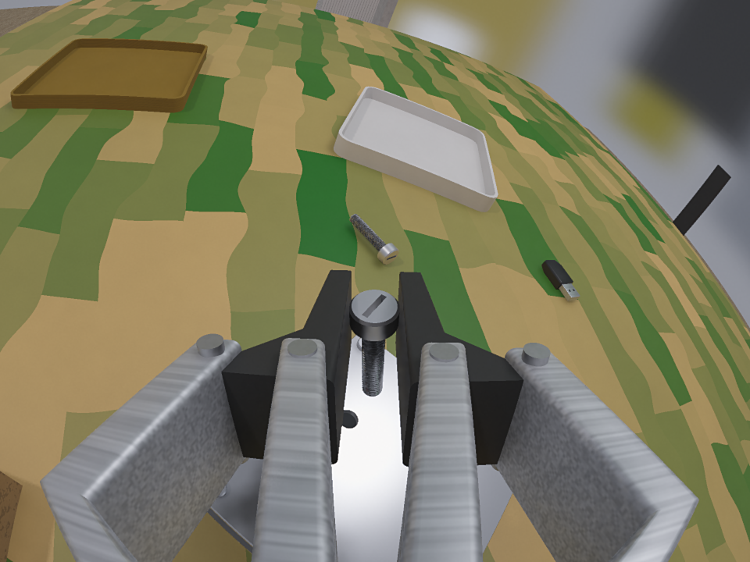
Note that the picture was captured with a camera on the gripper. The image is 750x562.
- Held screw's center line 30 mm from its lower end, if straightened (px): (413, 329)
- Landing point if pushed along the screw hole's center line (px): (349, 419)
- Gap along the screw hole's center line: 23.2 mm

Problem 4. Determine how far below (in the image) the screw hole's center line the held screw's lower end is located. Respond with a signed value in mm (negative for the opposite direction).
0.0
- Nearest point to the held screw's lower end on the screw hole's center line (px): (370, 388)
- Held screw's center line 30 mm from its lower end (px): (374, 320)
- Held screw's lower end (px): (372, 388)
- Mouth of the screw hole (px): (348, 419)
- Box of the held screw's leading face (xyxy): [362, 380, 382, 397]
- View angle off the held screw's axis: 32°
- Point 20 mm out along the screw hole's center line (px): (367, 393)

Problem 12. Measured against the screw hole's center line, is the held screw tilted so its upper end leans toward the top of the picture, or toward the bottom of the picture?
Up

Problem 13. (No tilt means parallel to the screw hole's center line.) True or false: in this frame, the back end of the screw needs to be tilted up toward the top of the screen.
False
